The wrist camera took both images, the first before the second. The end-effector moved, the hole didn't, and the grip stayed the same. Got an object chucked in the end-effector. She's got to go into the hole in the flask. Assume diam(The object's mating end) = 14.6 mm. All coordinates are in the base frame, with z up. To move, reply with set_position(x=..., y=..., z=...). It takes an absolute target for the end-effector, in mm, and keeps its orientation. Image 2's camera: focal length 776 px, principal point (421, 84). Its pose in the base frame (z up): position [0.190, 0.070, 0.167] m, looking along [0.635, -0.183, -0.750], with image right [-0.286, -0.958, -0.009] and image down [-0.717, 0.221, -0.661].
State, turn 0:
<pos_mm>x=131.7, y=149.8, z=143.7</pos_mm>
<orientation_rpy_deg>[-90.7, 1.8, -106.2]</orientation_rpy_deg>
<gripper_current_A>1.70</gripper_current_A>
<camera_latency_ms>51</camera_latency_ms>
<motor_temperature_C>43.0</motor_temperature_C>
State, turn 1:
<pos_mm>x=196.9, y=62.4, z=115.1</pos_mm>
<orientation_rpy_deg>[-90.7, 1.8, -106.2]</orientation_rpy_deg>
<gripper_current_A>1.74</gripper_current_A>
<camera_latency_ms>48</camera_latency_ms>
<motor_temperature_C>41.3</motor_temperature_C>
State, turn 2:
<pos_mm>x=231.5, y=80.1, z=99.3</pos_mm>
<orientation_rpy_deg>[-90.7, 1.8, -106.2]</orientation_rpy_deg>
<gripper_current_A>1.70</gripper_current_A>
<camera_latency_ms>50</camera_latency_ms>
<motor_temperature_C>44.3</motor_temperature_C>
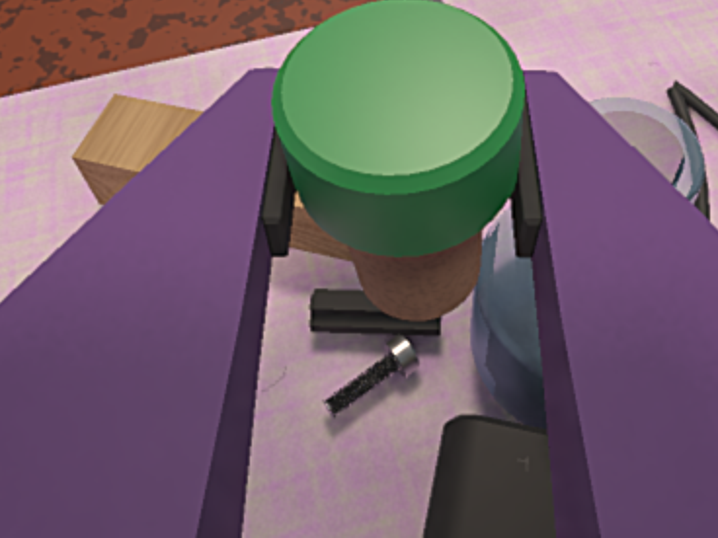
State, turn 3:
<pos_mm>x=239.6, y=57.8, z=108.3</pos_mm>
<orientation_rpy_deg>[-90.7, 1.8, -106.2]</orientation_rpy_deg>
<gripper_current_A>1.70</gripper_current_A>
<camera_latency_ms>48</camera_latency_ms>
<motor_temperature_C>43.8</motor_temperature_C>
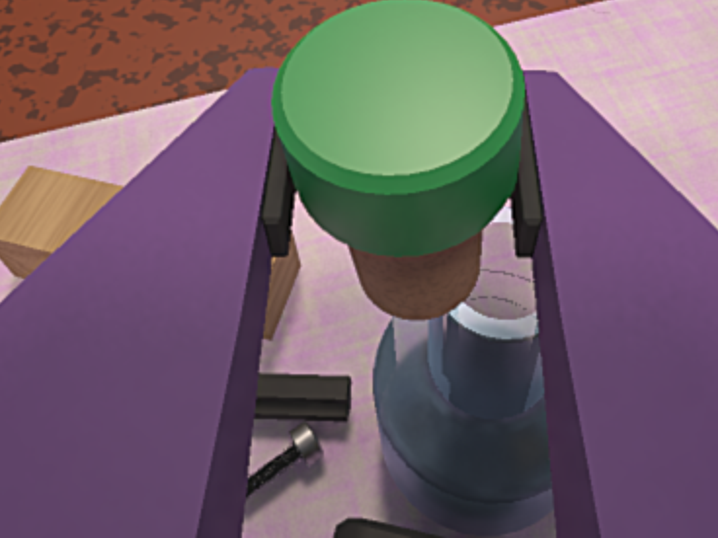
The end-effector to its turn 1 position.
set_position(x=196.9, y=62.4, z=115.1)

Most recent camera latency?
48 ms

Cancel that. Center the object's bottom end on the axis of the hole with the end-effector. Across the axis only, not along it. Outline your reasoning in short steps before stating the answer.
Now at x=239.6, y=57.8, z=108.3
Move by x=8.0, y=-14.8, z=0.0
x: 239.6 + 8.0 = 247.6
y: 57.8 - 14.8 = 43.0
z: 108.3 + 0.0 = 108.3
=> set_position(x=247.6, y=43.0, z=108.3)
